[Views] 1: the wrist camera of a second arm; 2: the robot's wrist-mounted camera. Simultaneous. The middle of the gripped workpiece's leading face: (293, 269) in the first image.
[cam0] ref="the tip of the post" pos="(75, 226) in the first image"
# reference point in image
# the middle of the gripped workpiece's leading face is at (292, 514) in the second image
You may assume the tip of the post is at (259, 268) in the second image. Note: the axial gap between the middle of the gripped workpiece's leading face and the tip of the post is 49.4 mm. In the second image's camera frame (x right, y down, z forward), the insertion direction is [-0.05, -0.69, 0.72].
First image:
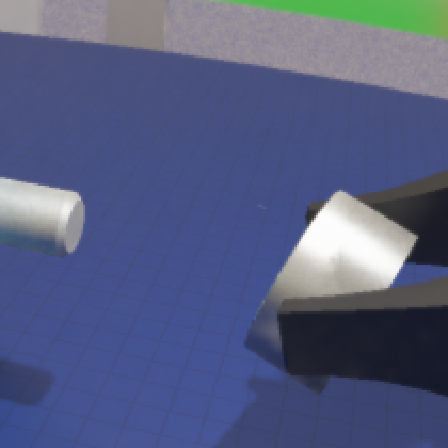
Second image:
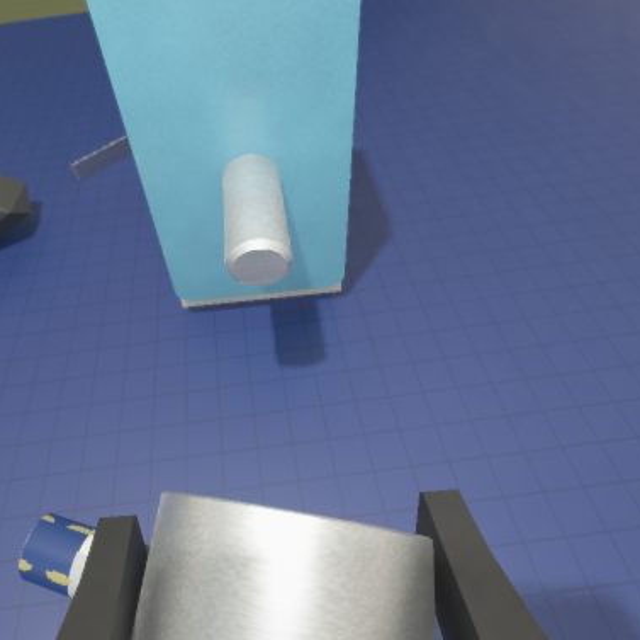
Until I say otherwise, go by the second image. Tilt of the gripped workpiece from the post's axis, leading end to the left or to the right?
right

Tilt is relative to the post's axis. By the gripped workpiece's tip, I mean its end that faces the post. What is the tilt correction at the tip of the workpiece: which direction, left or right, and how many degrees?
Left, 13°

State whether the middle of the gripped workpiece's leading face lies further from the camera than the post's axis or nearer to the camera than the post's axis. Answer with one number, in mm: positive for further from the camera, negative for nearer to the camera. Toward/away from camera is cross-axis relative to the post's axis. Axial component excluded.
0.0

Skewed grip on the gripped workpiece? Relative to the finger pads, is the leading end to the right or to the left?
right

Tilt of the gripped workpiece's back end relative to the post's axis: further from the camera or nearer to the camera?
further

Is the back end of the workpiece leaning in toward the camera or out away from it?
away

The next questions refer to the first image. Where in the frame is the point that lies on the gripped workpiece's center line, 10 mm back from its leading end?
(333, 293)

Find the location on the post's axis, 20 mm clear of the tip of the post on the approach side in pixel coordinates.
(160, 244)

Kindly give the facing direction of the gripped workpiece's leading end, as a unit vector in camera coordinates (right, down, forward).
[-0.81, -0.52, 0.28]

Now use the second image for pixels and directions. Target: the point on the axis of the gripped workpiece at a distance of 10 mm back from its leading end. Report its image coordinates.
(284, 596)

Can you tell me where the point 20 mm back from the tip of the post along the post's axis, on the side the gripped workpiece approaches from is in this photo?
(267, 346)

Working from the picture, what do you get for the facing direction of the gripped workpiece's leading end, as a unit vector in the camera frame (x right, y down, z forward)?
[0.16, -0.86, 0.49]

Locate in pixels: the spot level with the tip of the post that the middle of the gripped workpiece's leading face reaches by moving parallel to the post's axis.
(265, 267)

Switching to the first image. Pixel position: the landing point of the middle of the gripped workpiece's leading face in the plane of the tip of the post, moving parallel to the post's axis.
(77, 224)

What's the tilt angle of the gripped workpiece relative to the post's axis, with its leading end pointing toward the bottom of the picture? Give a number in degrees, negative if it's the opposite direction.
-20
